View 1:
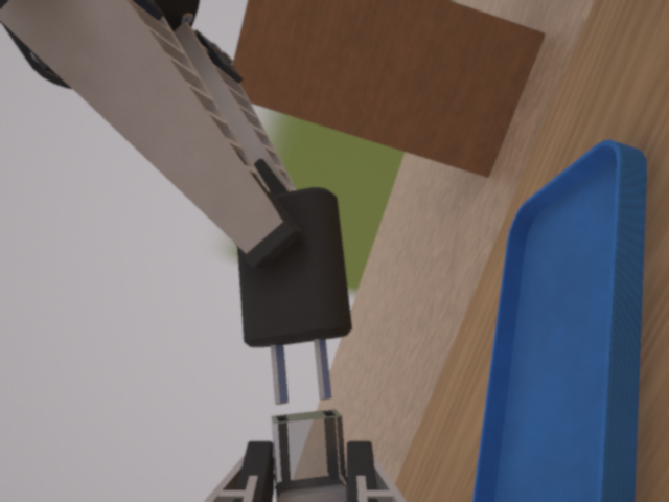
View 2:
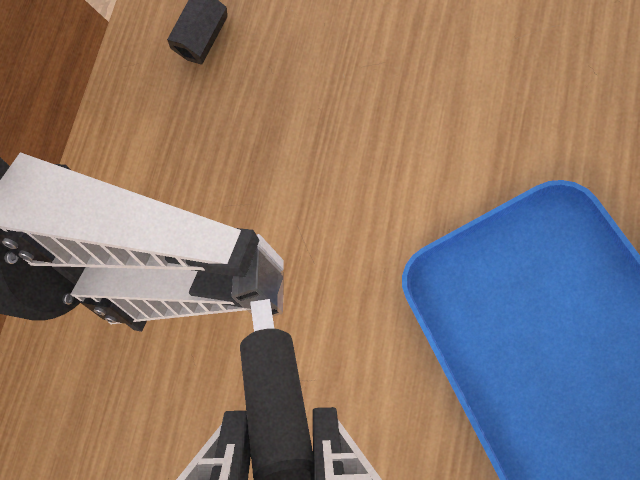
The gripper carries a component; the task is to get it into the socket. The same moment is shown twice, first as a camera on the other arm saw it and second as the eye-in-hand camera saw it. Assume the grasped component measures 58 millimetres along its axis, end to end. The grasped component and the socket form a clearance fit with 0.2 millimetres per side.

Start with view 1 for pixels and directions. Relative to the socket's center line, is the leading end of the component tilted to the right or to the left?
Right
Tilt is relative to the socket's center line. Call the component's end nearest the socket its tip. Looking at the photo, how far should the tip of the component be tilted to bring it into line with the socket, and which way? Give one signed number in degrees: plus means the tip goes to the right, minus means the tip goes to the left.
-2°
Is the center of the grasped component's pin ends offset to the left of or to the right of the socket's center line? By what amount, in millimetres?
Left, 0.3 mm
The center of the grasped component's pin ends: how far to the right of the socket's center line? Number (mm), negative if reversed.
-0.3
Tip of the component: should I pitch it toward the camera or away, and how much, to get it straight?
Away, 10°
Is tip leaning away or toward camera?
toward
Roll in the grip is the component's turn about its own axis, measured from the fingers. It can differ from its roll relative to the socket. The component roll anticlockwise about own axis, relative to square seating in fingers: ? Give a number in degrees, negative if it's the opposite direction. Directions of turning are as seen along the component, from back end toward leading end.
0
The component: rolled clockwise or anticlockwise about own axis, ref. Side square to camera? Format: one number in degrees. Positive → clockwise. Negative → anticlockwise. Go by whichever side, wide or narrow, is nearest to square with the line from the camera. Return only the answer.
20
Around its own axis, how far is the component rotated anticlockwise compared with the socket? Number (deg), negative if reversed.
-27
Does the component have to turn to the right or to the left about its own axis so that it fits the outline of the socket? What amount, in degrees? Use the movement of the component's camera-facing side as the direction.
Right, 27°
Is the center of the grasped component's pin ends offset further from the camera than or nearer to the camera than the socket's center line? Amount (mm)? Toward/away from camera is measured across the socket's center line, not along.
Further, 1.5 mm
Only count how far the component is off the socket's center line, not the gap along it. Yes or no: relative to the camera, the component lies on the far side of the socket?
Yes
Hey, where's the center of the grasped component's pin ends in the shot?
[303, 402]
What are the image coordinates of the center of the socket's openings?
[305, 416]
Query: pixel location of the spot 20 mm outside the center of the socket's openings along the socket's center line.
[301, 340]
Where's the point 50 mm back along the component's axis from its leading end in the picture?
[287, 225]
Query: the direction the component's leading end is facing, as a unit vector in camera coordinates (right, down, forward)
[0.11, 0.97, -0.24]
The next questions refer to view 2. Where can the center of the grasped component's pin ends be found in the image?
[261, 312]
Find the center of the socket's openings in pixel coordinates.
[257, 305]
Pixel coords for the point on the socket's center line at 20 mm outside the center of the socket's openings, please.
[255, 359]
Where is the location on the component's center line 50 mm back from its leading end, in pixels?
[282, 460]
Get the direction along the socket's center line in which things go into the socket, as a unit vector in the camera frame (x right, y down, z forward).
[-0.04, -0.78, 0.63]
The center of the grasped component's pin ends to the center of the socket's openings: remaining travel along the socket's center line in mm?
3.4 mm
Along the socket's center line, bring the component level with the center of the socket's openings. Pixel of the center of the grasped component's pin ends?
[261, 303]
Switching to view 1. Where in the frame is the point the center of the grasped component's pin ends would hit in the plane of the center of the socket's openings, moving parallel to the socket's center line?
[304, 414]
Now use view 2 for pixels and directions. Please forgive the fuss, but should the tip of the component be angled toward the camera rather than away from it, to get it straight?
Yes
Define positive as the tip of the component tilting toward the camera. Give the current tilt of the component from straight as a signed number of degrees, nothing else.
-6
